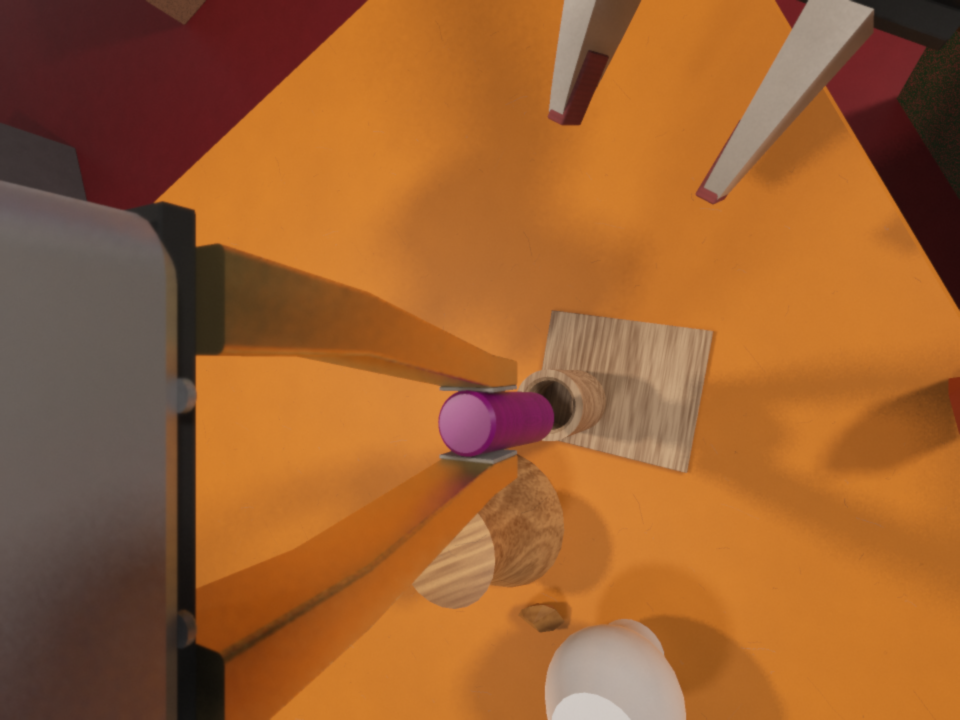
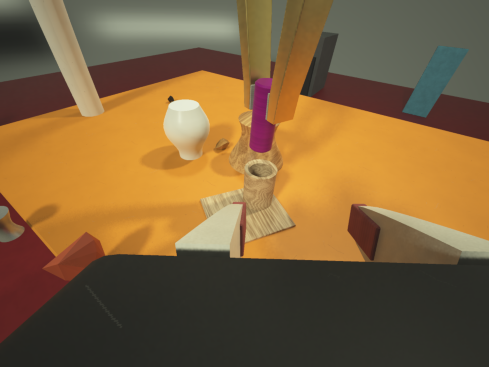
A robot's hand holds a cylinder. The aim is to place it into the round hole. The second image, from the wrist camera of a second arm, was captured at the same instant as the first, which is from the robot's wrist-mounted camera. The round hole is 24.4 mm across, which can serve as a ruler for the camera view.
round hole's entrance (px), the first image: [547, 405]
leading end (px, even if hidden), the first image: [530, 417]
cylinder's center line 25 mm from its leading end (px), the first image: [508, 419]
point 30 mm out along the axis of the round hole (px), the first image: [524, 409]
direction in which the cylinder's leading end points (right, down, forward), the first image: [0.45, 0.07, 0.89]
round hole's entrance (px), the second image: [260, 168]
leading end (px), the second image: [260, 147]
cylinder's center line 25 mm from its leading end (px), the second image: [263, 123]
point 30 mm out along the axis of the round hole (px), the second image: [263, 143]
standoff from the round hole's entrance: 25 mm
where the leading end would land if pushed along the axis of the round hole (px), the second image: [258, 167]
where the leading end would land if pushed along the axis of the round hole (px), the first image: [549, 413]
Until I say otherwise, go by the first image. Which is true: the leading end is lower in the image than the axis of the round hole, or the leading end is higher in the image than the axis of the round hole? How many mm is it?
4 mm lower
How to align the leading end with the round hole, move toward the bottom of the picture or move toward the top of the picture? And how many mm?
4 mm up
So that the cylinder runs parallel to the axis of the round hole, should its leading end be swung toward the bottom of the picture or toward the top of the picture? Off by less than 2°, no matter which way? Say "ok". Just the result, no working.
up
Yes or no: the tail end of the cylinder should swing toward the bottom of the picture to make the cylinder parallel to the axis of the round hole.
yes
